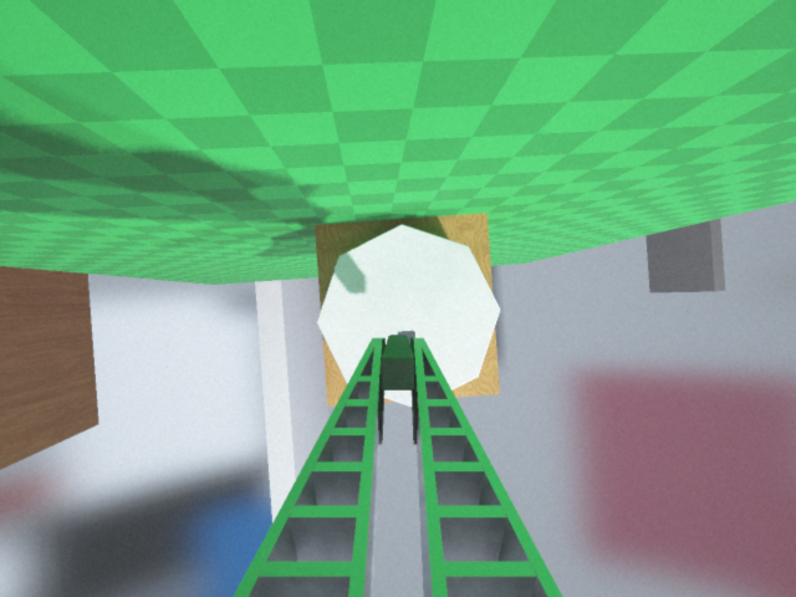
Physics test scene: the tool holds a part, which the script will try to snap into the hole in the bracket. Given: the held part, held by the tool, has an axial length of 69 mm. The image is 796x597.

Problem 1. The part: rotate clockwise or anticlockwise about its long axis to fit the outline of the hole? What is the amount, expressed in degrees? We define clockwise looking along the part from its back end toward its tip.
4.1° anticlockwise
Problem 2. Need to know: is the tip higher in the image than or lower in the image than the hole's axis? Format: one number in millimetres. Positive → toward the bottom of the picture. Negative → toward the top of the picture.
-0.7
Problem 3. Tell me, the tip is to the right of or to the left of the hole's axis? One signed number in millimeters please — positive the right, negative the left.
-4.4
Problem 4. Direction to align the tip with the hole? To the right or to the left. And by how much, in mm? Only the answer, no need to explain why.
4.4 mm right
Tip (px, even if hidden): (398, 344)
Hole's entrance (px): (406, 339)
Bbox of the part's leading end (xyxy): [389, 336, 407, 353]
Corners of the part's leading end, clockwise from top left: (389, 336), (407, 336), (407, 353), (389, 353)
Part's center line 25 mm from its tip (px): (398, 352)
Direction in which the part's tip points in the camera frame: [0.00, 0.00, 1.00]
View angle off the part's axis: 6.8°
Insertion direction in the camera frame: [0.00, 0.00, 1.00]
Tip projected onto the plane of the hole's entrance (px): (398, 338)
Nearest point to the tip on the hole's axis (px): (407, 346)
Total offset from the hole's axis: 4.4 mm
